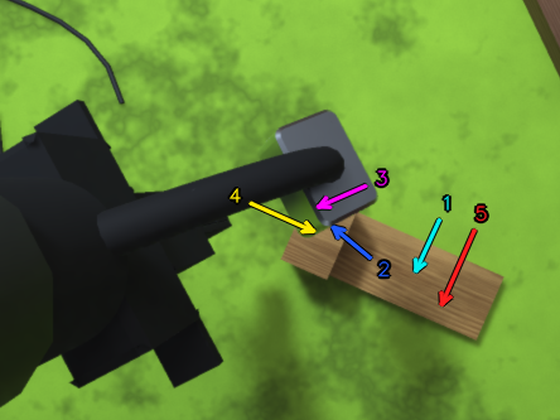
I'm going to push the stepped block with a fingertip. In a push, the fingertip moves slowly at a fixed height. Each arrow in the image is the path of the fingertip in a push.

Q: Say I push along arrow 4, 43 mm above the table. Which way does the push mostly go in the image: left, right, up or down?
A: right

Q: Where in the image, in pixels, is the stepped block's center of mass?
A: (362, 252)

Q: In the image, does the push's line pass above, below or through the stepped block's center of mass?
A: Through it

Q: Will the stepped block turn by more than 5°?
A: No
